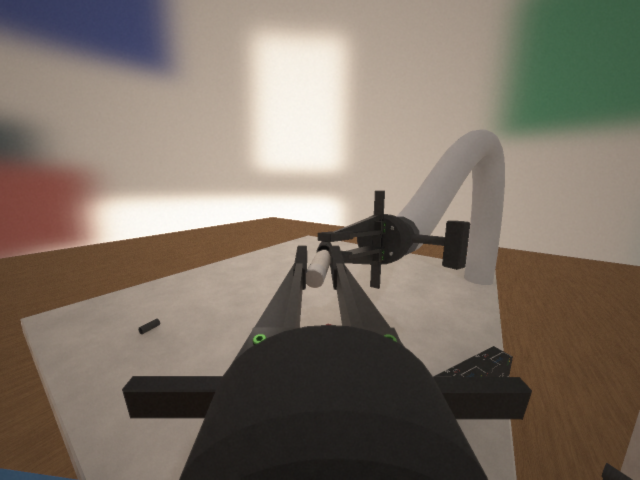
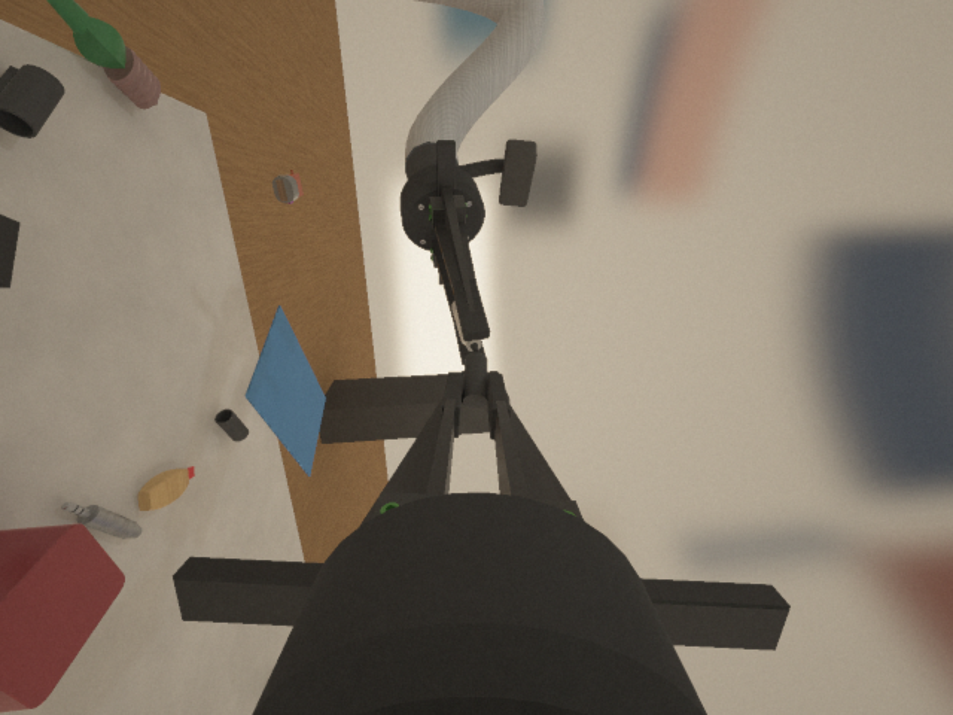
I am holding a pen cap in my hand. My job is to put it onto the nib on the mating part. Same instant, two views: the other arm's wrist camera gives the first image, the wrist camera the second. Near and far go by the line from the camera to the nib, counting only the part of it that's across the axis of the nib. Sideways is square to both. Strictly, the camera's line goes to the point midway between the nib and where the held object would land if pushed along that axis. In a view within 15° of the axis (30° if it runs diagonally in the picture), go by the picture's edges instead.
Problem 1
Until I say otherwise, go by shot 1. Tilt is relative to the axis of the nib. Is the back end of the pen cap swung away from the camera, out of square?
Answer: Yes
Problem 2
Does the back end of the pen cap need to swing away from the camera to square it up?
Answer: No
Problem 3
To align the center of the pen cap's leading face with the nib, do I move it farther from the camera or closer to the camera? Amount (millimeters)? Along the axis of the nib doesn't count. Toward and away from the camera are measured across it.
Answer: Closer, 1 mm
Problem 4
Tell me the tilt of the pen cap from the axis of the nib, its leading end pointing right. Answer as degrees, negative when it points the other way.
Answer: 2
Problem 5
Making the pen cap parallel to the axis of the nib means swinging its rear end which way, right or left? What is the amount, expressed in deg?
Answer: Right, 2°
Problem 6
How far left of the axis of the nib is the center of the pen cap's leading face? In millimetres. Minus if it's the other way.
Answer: 2
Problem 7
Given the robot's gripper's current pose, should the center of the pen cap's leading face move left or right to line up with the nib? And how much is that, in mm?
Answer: Right, 2 mm
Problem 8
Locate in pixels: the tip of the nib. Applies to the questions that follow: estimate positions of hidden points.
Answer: [325, 252]
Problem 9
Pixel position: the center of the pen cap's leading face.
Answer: [324, 251]
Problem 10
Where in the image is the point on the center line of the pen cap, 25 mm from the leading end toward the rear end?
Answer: [325, 247]
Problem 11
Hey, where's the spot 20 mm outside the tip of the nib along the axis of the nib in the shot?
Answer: [329, 245]
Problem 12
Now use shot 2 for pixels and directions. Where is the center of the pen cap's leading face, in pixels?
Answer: [476, 359]
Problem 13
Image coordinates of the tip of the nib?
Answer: [475, 351]
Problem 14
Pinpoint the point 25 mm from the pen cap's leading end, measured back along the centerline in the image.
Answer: [475, 394]
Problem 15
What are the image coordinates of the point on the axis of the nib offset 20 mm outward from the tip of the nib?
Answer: [483, 375]
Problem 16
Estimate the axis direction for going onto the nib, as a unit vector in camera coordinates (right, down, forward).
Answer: [-0.19, -0.64, 0.74]
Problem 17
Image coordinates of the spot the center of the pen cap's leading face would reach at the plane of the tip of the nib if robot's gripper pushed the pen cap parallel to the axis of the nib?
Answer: [474, 354]
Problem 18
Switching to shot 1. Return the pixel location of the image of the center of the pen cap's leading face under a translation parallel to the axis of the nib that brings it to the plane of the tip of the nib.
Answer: [323, 253]
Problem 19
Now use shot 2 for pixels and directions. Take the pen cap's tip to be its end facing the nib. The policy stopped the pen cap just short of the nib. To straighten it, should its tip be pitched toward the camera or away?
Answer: Its tip should be pitched away from the camera.
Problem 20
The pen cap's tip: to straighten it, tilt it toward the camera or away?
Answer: Away, by 4°.
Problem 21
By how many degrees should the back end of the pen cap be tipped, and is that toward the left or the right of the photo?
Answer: 14°, toward the right.
